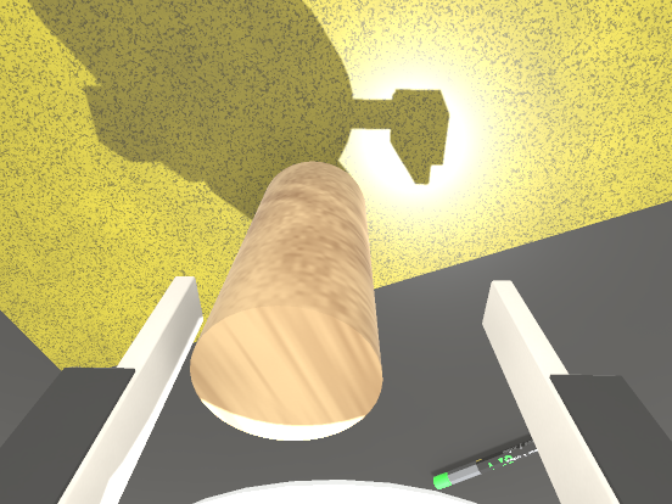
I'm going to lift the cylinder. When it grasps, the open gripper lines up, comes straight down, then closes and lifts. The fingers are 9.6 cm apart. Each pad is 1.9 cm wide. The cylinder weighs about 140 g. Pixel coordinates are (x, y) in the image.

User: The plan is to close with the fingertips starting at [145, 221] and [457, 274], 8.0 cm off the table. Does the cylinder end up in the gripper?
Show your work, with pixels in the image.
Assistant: Way in: clear.
The fingers overlap it by 2.6 cm from their tips.
They meet a corner or a slope.
That's too steep for friction to hold.
Answer: No
